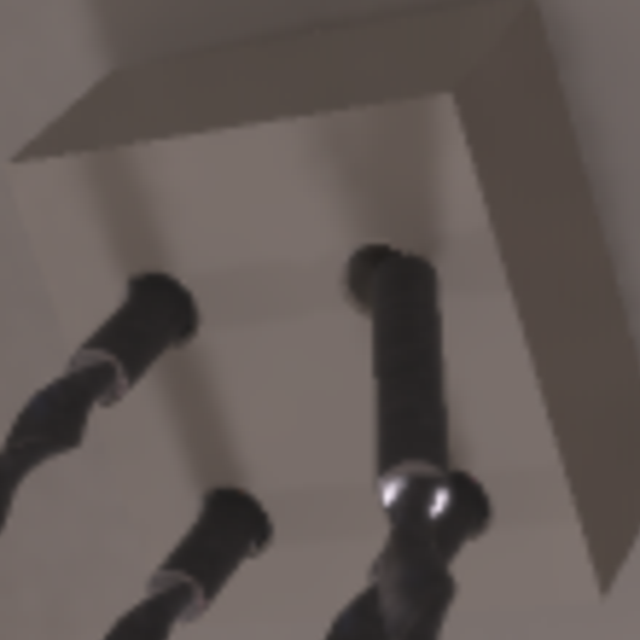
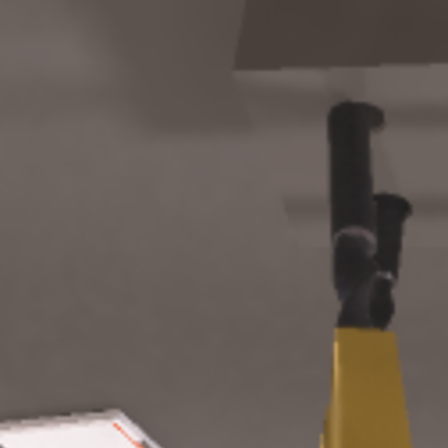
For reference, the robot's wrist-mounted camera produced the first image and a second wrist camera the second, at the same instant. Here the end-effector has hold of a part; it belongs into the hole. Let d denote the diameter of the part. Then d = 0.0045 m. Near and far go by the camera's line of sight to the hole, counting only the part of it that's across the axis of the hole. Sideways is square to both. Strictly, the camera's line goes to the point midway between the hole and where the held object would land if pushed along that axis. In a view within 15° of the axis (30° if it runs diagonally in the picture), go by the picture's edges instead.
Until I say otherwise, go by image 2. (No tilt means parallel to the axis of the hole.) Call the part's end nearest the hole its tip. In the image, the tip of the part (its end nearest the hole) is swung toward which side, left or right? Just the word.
left

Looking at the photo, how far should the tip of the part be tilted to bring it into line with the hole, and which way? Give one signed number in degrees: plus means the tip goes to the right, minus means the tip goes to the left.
6°

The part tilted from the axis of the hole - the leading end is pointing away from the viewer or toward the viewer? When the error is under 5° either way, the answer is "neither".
away

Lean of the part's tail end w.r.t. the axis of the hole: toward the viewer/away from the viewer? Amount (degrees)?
toward, 21°

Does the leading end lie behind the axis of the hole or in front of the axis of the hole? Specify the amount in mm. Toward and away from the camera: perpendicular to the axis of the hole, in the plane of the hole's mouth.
in front, 2.5 mm

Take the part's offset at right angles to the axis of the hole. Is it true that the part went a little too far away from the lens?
No

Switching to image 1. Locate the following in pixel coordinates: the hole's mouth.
(380, 281)

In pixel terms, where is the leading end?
(405, 278)

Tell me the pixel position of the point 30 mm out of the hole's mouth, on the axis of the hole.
(206, 501)

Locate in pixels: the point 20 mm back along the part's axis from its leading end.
(412, 455)

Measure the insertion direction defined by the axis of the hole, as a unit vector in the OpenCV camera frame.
[0.39, -0.44, 0.81]

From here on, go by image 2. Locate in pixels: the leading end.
(347, 116)

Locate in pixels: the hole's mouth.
(360, 118)

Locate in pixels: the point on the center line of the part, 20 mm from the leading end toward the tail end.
(352, 222)

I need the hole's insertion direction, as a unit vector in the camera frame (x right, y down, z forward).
[0.15, -0.80, 0.58]

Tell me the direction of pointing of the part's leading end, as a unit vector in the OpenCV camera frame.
[0.03, -0.55, 0.84]

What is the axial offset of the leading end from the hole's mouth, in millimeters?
1.7 mm

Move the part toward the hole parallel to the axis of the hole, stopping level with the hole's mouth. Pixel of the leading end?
(349, 104)

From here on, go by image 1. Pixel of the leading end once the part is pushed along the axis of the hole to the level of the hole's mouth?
(413, 267)
